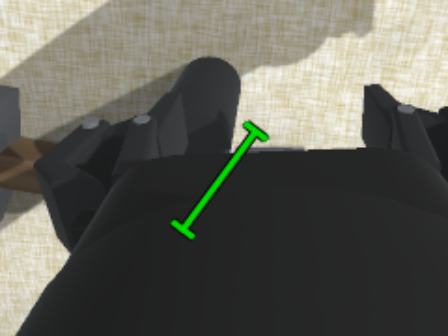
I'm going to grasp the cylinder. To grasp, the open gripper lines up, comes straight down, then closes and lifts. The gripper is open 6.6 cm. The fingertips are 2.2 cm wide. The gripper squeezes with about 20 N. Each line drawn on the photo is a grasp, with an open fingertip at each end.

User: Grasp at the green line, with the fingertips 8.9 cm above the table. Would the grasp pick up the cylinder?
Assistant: No
